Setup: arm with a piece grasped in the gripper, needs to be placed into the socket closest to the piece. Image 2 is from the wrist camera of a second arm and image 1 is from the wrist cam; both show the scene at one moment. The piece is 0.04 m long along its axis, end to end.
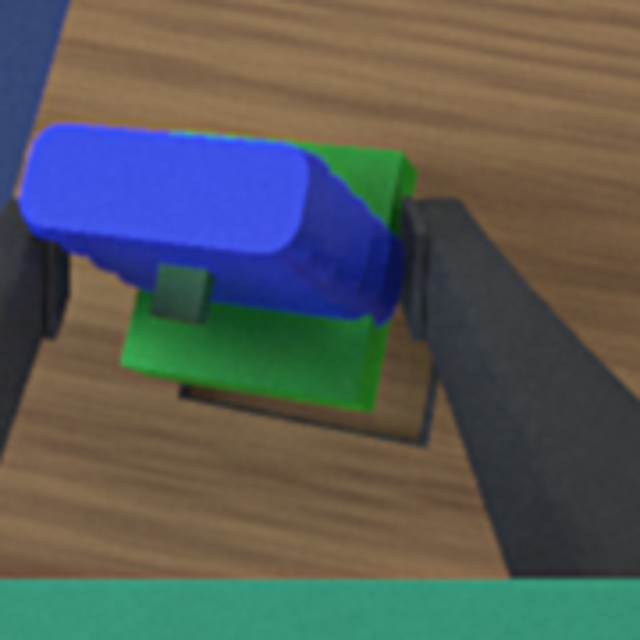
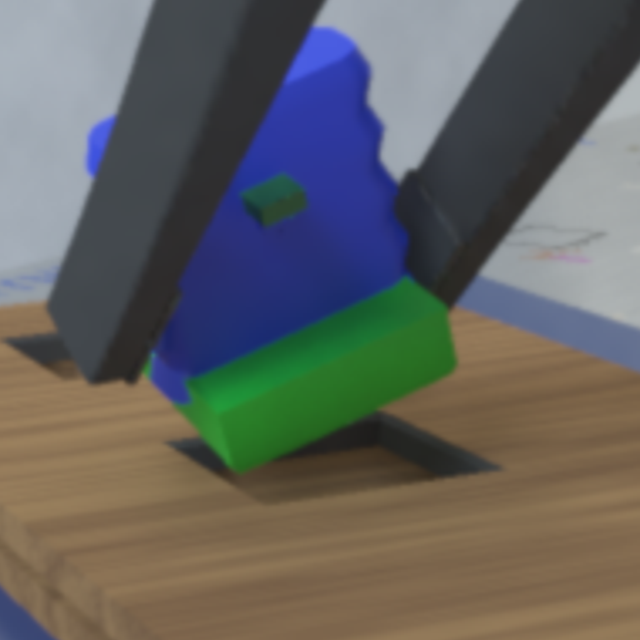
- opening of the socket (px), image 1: (324, 306)
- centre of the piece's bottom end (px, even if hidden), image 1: (284, 278)
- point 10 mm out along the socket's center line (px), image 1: (328, 279)
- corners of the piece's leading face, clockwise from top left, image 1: (204, 160), (414, 180), (372, 408), (158, 373)
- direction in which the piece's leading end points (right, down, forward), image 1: [0.35, 0.26, 0.90]
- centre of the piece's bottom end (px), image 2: (295, 377)
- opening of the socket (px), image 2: (328, 455)
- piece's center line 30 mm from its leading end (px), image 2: (241, 168)
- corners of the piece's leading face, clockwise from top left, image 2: (150, 379), (345, 288), (451, 374), (239, 474)
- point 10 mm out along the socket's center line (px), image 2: (328, 380)
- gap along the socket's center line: 11.5 mm
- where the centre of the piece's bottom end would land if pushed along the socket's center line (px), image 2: (295, 463)
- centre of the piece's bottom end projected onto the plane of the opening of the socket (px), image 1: (281, 309)
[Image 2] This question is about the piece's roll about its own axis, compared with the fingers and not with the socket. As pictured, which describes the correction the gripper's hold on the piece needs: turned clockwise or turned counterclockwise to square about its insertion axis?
It needs to be turned counterclockwise.
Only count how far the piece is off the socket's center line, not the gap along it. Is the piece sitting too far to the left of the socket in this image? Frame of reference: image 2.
Yes
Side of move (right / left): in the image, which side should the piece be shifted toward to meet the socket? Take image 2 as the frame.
Right
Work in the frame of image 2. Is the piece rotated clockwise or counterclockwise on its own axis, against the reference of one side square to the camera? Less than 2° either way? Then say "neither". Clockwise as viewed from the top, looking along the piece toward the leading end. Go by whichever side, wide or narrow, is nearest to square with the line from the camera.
counterclockwise
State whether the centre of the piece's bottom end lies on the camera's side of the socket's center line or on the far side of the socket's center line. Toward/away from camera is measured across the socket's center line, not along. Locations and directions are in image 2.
camera's side
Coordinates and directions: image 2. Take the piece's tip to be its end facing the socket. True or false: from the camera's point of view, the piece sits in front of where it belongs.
True
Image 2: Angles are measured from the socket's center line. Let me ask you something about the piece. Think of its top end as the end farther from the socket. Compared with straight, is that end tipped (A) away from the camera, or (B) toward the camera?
B
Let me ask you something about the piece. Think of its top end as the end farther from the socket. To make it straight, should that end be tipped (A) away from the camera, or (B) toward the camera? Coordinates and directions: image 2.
A
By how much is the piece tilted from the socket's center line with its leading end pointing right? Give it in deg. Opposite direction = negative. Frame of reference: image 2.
12
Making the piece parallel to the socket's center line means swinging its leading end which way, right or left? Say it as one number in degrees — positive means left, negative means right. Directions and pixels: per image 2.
12
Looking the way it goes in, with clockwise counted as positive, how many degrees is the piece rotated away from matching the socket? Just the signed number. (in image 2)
+2
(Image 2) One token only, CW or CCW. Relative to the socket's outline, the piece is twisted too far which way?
CW
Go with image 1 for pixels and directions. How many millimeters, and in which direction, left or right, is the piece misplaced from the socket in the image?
5.7 mm, left
